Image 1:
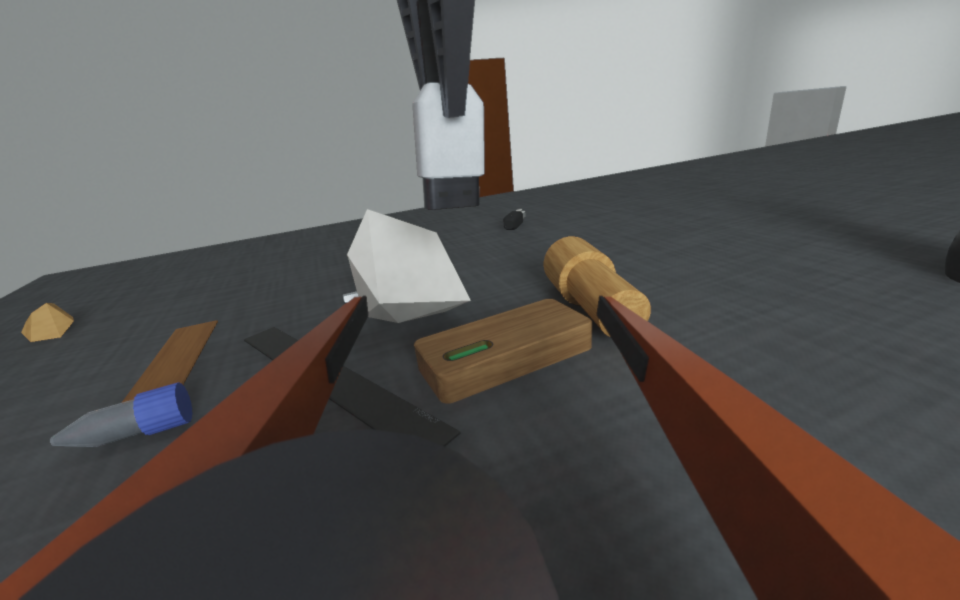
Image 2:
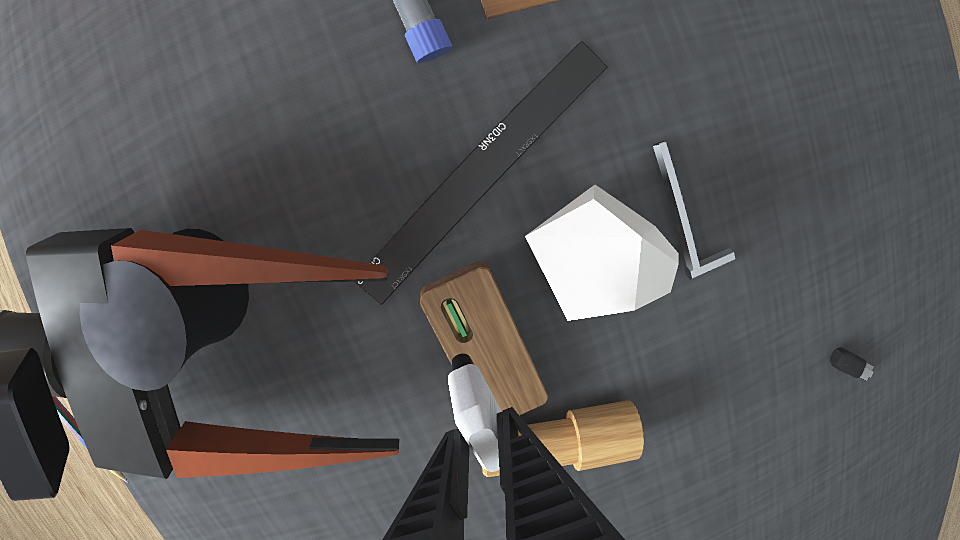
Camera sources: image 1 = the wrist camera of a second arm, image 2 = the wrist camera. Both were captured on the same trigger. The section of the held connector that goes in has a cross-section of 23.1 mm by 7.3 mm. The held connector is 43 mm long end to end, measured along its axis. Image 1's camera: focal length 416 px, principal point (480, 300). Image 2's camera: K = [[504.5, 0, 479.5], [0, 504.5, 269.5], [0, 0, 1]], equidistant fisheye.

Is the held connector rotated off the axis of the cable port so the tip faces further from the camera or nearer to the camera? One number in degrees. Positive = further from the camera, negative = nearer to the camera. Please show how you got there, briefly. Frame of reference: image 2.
If it were straight, the held connector would be seen about 25° from end-on
It's seen about 31° from end-on
Its tail end leans 31 - 25 = 6° further from the camera, so its tip points nearer to the camera
=> -6
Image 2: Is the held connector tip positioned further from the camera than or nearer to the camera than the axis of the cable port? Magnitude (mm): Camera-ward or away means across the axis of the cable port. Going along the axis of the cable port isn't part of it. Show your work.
Image 2: tip at (470, 378), cable port at (457, 321)
Image 1: tip at (452, 206), cable port at (468, 350)
Let g be the gap along the axis, d the offset away from image 2's camera, and s the offset to the right in image 2
s ≈ 2.1 mm
In image 2 it looks 21.8 mm out along the axis: 0.32 g + 0.95 d - 0.01 s = 21.8
In image 1 it looks 57.0 mm out along the axis: 0.86 g + 0.03 d + 0.5 s = 57.0
Solving: g = 65.0 mm, d = 1.1 mm
=> further, 1.1 mm
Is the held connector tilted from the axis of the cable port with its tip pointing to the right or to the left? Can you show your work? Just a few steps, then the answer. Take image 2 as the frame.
Tip at (470, 378)
30 mm back along its center line: (482, 425)
If it were straight, that would be at (477, 418)
The difference has a component of 4.3 px to the right
At about 3.19 px/mm, that's 4.3 / 3.19 = 1.3 mm
Its tail end leans asin(1.3 / 30) = 2° that way, so its tip points to the left
=> left
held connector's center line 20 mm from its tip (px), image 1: (450, 153)
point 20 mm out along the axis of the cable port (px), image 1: (463, 310)
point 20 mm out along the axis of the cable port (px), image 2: (458, 334)
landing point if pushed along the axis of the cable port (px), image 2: (461, 323)
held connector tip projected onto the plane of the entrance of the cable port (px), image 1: (470, 347)
